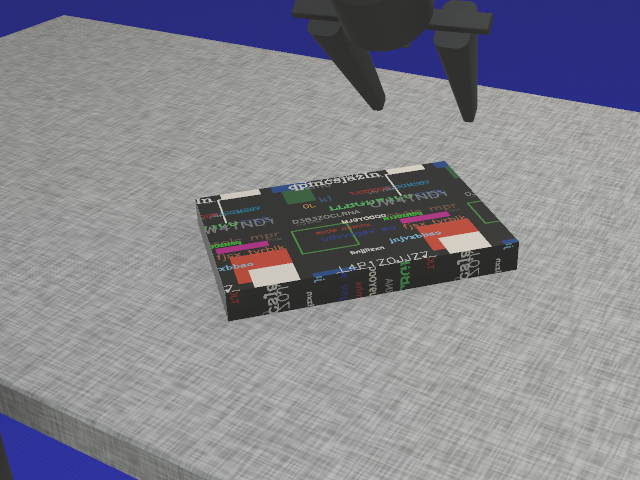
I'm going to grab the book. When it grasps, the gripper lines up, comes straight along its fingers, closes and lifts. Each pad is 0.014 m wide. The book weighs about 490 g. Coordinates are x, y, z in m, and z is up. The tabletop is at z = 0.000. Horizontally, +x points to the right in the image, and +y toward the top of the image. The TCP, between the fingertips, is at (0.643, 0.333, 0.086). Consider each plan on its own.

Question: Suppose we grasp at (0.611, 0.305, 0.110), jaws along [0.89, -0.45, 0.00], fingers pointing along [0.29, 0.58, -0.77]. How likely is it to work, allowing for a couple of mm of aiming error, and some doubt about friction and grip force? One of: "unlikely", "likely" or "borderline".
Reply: unlikely

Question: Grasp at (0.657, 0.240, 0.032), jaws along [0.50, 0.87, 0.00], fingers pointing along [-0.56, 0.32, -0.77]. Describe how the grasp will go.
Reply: The fingers miss it, and close on air.

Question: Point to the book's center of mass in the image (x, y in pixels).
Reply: (348, 232)

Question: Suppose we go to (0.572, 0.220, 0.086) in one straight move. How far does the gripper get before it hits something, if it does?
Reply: All the way

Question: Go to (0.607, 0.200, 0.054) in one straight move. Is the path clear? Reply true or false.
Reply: true
